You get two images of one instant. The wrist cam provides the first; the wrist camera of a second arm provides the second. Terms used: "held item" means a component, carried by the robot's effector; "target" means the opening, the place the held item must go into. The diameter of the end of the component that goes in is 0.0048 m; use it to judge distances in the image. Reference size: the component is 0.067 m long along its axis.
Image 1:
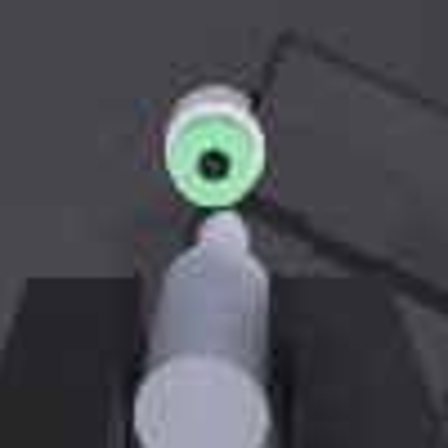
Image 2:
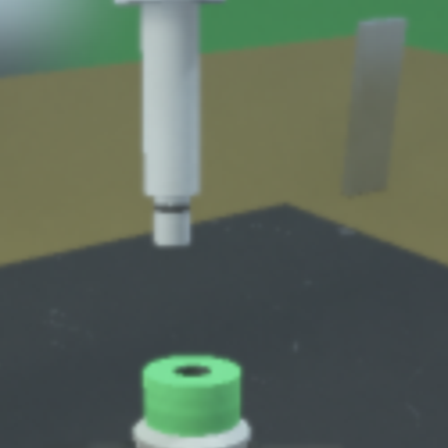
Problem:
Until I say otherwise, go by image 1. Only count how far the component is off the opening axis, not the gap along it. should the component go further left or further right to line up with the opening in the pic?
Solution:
further left
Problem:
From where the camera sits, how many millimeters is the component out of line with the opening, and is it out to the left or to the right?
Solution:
1.9 mm, to the right
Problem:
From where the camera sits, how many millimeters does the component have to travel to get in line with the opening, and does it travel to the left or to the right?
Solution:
1.9 mm, to the left
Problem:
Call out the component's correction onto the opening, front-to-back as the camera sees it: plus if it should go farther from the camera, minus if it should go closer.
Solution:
-3.9 mm
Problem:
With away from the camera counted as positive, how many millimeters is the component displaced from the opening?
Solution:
3.9 mm
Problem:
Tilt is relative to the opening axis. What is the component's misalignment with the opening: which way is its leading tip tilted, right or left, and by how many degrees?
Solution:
Right, 2 degrees
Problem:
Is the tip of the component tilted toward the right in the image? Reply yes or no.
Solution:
yes
